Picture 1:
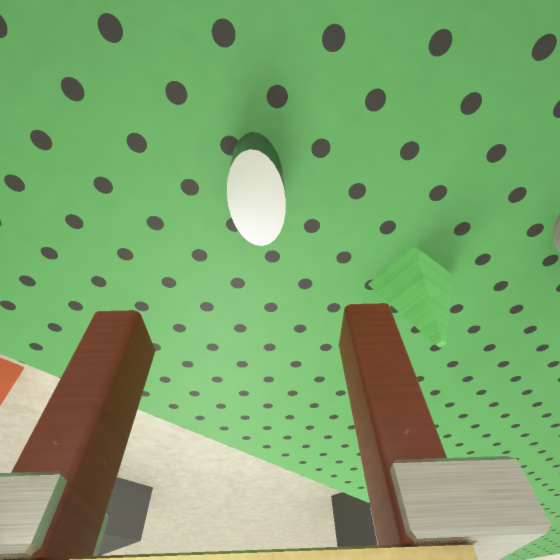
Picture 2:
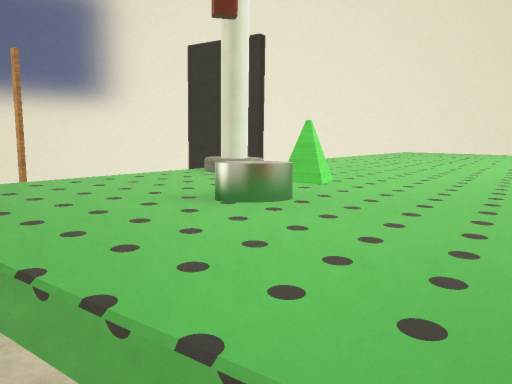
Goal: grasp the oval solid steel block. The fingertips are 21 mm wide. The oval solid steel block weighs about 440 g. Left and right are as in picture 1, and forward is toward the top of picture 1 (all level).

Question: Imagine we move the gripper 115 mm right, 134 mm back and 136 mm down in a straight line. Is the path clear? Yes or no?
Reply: No
